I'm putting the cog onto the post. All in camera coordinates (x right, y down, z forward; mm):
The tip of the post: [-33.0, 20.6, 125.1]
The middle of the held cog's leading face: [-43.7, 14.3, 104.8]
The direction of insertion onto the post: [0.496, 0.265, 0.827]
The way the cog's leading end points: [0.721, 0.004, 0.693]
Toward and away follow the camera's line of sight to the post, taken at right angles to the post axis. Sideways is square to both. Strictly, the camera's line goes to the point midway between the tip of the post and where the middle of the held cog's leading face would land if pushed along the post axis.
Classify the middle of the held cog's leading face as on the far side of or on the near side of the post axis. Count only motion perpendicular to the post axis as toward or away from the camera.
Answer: Near side
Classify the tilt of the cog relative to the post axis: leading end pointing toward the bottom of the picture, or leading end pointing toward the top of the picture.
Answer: Up
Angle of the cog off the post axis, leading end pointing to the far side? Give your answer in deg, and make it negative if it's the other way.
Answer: -15
